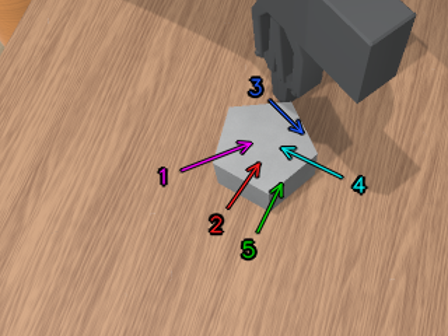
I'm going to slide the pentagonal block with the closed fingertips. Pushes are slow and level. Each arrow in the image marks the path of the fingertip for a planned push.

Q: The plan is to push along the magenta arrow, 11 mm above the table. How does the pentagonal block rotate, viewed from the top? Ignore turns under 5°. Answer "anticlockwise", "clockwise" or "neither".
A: clockwise
